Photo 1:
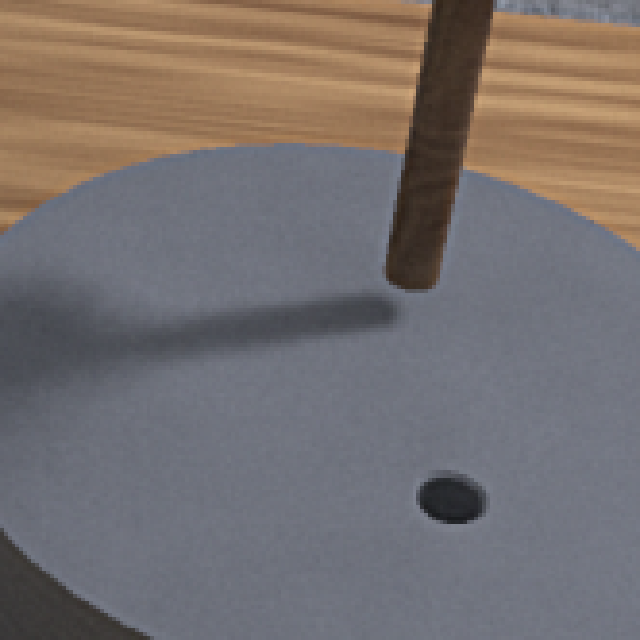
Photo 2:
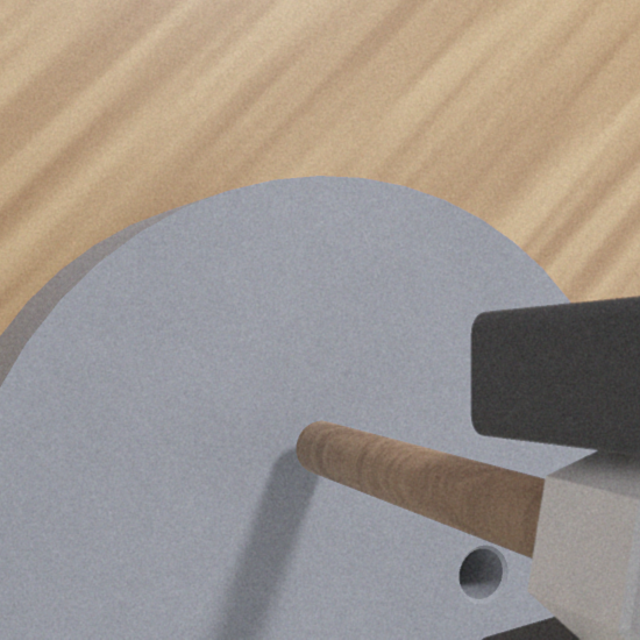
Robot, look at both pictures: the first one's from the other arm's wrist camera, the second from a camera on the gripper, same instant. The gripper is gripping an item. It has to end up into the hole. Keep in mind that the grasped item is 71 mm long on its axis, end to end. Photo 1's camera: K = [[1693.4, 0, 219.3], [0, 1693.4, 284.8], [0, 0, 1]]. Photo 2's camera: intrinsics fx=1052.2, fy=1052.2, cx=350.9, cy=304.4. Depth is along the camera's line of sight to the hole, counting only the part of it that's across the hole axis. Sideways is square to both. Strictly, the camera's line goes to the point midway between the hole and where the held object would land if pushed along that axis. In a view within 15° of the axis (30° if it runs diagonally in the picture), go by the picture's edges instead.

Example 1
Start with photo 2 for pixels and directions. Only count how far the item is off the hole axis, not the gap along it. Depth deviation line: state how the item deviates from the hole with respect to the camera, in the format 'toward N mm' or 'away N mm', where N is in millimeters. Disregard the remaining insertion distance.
toward 33.3 mm

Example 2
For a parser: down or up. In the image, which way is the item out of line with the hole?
up

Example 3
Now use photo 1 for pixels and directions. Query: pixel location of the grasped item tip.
(411, 274)

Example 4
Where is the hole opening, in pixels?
(450, 497)

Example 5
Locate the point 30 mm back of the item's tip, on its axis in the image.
(452, 63)

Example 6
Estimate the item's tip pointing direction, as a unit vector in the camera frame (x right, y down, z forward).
[-0.09, 0.80, 0.60]

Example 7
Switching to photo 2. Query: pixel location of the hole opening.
(483, 574)

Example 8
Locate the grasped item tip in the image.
(320, 447)

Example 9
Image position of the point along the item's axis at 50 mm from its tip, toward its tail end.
(541, 519)

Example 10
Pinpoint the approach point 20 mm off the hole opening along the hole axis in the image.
(565, 611)

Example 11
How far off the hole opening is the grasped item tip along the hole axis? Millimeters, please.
4.9 mm

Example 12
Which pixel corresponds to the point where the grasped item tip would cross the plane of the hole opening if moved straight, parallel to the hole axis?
(306, 442)

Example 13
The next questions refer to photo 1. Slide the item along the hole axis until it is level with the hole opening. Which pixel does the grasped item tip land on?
(405, 305)

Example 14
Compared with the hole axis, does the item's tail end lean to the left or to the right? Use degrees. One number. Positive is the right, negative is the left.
0

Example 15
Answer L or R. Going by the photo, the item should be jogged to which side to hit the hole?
R
